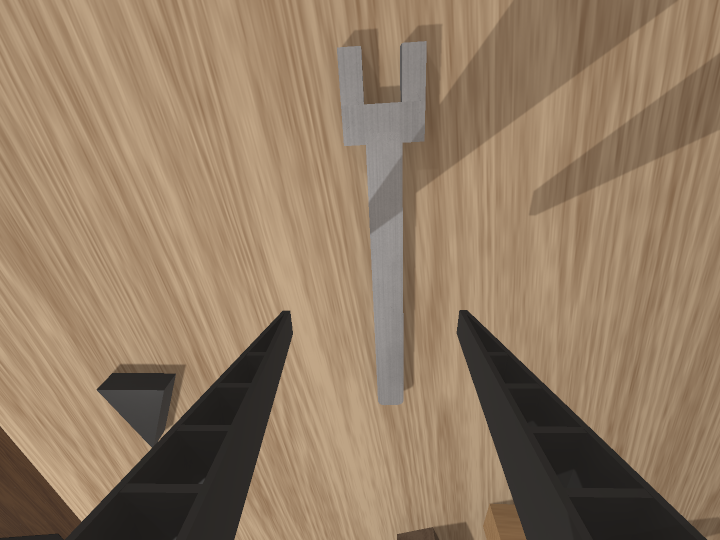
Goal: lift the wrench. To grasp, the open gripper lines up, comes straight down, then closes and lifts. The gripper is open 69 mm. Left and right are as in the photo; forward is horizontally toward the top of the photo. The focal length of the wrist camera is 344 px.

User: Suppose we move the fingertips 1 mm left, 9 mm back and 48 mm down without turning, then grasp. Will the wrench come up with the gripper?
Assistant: Yes.
